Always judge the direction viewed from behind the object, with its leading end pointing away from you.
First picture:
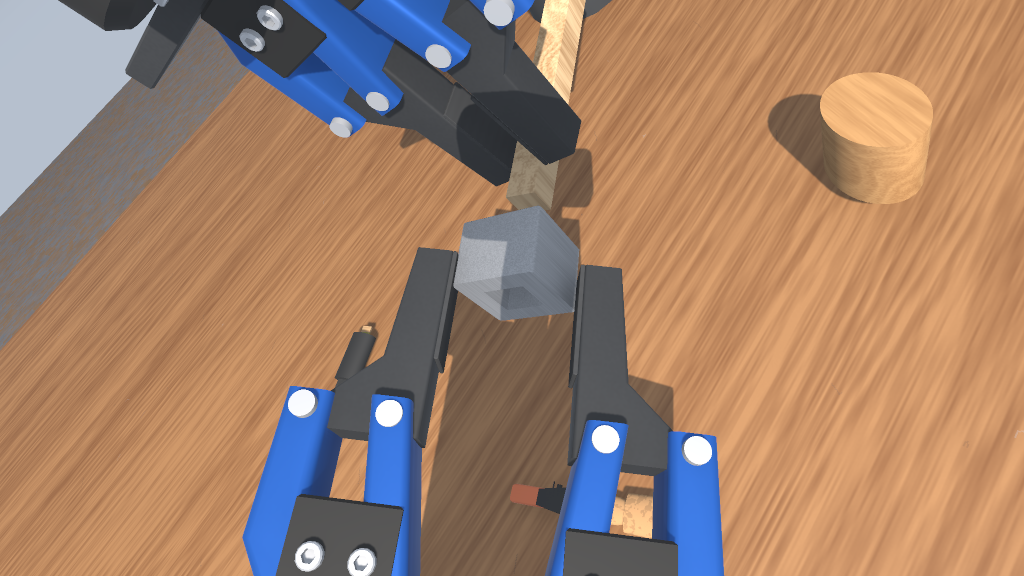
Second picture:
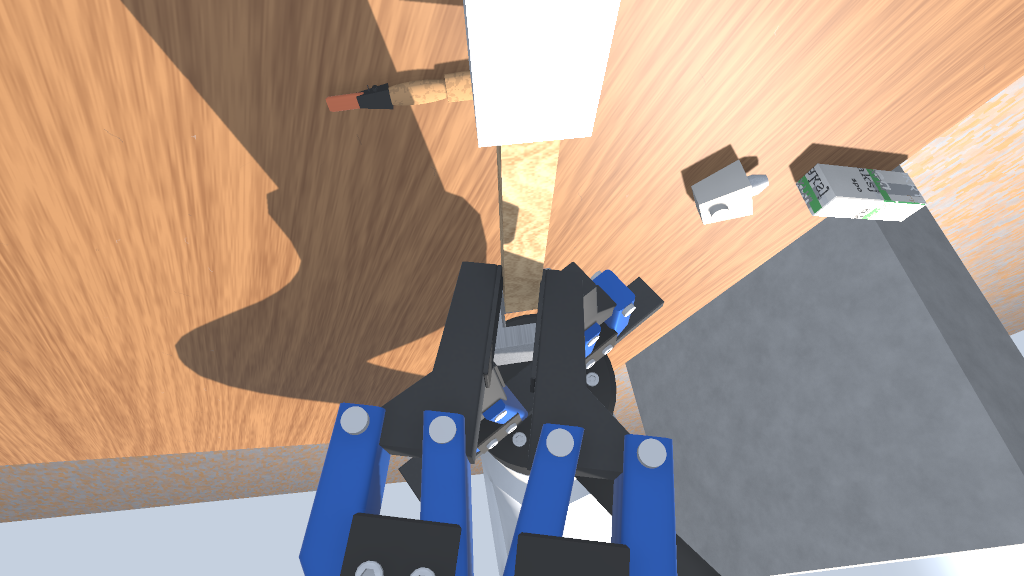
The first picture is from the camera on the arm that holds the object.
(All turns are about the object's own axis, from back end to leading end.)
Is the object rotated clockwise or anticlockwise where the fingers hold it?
Anticlockwise
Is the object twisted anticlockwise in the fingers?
Yes
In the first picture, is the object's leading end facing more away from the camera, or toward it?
Away
